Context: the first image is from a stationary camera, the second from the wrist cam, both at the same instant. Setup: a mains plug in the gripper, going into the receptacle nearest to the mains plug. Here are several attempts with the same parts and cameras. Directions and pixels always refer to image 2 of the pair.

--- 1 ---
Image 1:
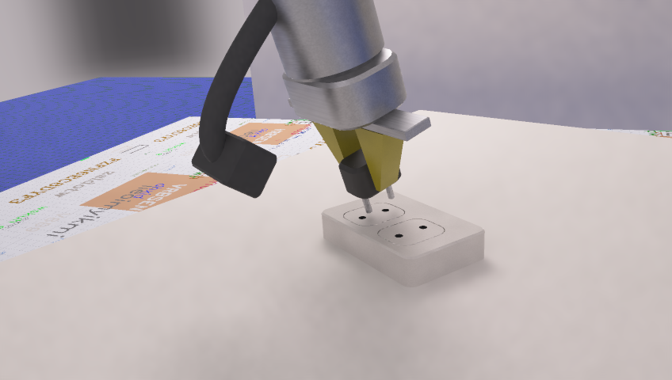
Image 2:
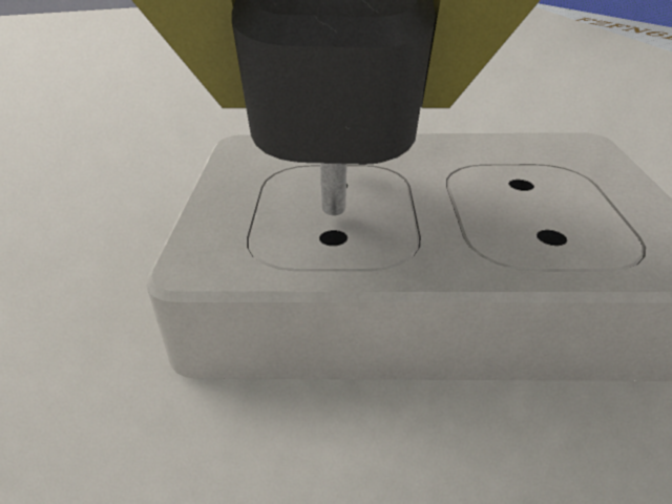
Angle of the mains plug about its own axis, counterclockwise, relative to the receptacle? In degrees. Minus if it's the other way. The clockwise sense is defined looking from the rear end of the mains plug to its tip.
-2
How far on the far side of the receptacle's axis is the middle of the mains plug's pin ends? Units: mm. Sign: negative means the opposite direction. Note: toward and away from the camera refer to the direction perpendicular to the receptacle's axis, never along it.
5.6
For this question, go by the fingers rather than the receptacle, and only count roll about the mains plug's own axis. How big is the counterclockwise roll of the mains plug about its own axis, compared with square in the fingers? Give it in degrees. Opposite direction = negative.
-3
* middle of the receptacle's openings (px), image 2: (334, 209)

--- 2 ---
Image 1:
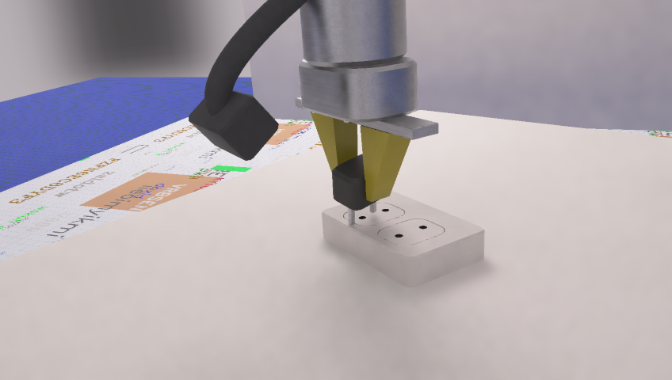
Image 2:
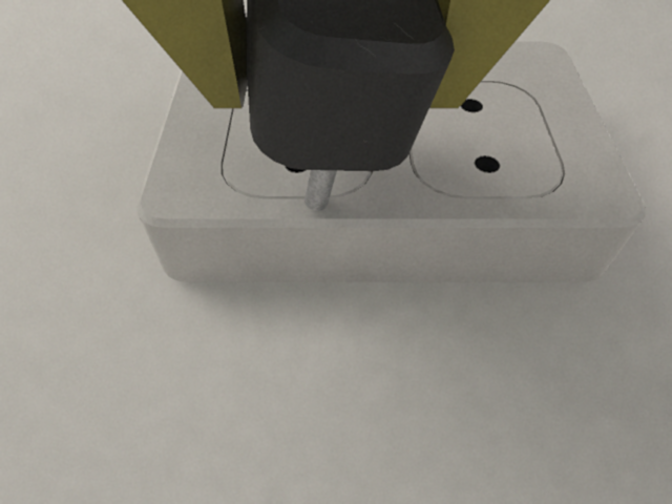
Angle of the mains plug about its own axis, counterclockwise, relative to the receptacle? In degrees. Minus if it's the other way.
8
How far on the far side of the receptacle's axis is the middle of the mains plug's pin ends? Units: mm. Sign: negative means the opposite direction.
-11.4
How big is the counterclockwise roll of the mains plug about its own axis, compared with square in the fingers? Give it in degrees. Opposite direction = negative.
8
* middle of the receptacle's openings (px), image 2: (299, 133)

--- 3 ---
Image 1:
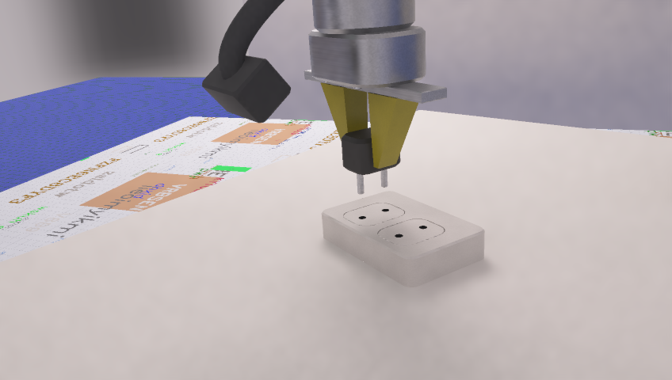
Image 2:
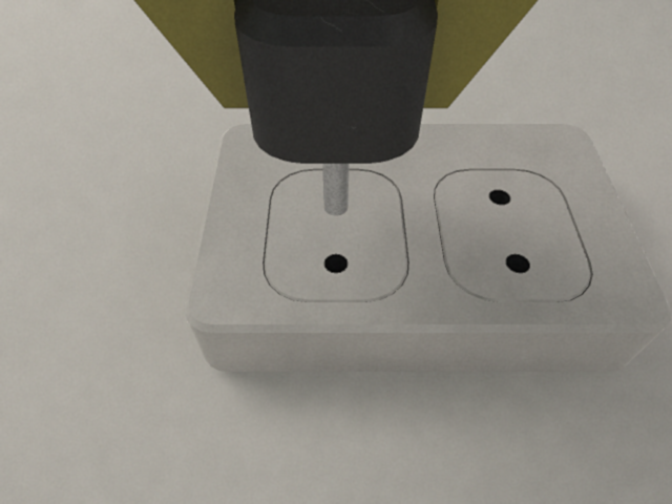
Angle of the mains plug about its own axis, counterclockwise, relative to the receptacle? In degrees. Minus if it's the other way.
0
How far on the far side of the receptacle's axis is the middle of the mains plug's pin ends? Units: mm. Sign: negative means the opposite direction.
0.0
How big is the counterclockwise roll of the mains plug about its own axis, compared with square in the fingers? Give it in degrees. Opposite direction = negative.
0
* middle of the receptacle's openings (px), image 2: (336, 228)
